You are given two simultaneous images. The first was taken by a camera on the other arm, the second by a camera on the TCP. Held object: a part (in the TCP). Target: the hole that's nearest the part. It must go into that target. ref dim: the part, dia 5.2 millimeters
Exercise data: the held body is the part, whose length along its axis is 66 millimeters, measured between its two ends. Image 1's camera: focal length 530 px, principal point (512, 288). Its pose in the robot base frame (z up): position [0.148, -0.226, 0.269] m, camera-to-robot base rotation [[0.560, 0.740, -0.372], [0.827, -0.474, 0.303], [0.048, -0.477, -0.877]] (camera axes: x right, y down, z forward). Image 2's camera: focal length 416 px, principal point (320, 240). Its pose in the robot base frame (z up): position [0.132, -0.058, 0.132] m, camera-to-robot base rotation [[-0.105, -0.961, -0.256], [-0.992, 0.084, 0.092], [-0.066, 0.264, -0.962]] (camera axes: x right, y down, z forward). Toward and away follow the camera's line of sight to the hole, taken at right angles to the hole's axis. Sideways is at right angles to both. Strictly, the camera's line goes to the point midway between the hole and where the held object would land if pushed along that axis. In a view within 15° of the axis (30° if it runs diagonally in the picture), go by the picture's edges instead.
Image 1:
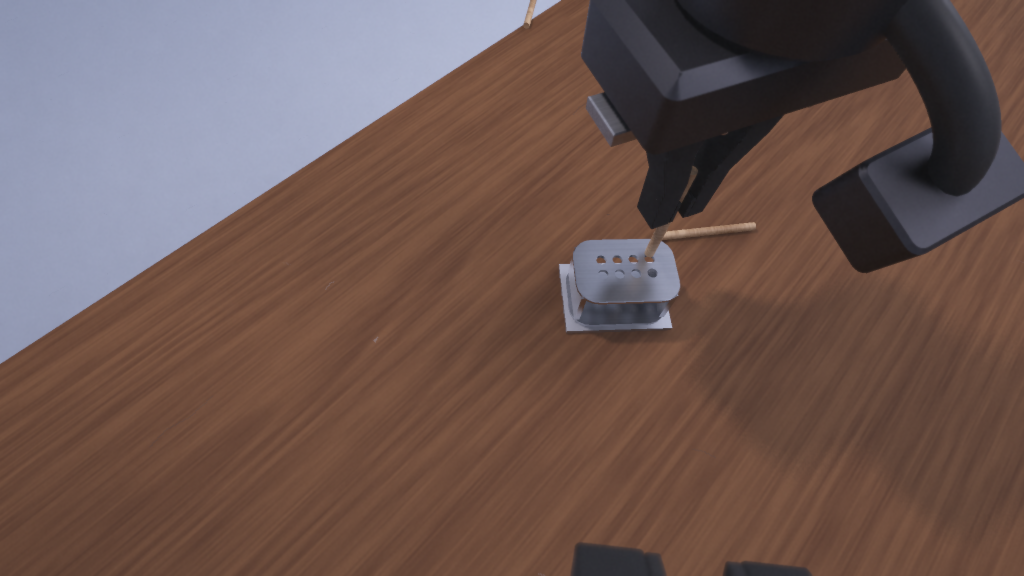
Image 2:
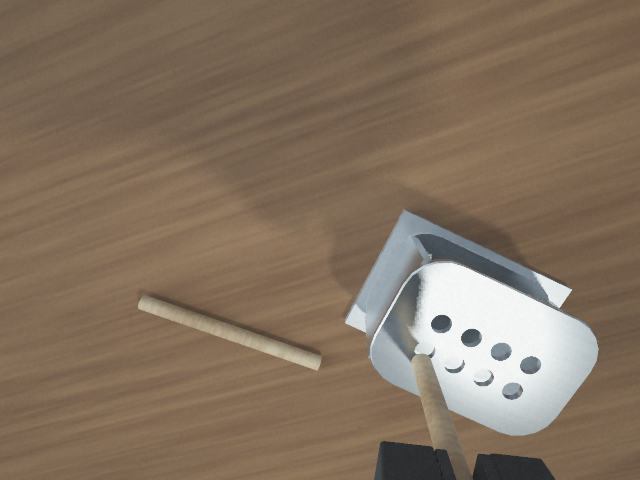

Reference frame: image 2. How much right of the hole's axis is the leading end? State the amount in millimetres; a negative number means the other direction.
-1.8
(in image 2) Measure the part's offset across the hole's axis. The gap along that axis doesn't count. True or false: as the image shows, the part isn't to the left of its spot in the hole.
False
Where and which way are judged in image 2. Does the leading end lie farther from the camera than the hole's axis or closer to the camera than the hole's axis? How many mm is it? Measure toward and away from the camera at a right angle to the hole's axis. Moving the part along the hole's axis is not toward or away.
farther, 2.0 mm
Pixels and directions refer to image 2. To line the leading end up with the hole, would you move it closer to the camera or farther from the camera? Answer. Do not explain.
closer
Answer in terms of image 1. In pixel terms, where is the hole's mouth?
(649, 258)
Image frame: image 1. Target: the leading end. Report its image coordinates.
(649, 253)
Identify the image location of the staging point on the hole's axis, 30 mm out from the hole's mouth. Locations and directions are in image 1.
(666, 226)
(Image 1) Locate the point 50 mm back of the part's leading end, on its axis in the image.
(679, 193)
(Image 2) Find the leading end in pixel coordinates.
(421, 362)
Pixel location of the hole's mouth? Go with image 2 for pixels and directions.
(425, 351)
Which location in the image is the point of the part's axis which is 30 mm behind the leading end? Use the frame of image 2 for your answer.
(447, 447)
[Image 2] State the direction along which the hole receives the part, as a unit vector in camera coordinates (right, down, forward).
[0.07, -0.26, 0.96]
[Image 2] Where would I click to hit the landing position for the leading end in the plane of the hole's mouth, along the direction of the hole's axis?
(420, 359)
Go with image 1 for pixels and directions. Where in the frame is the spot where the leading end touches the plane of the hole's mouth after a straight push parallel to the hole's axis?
(648, 254)
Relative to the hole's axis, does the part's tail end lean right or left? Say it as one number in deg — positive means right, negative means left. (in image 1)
0
